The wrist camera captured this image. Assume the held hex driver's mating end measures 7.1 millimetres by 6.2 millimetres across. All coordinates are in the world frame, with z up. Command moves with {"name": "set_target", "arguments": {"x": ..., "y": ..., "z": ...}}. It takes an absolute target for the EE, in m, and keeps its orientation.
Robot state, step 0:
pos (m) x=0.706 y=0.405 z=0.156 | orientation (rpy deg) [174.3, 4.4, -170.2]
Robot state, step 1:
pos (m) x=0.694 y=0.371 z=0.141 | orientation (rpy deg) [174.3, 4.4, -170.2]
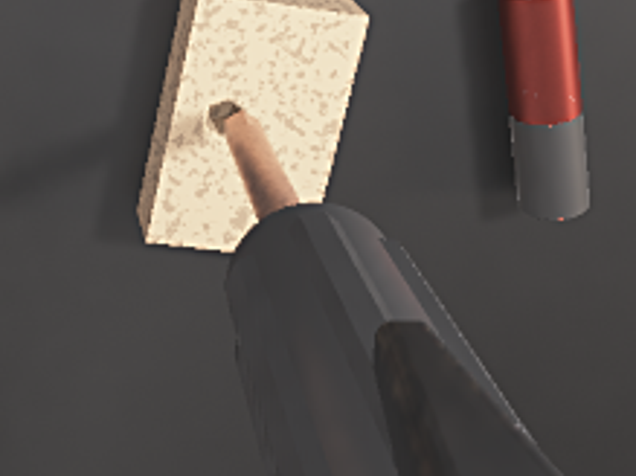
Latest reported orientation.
[174.3, 4.4, -170.2]
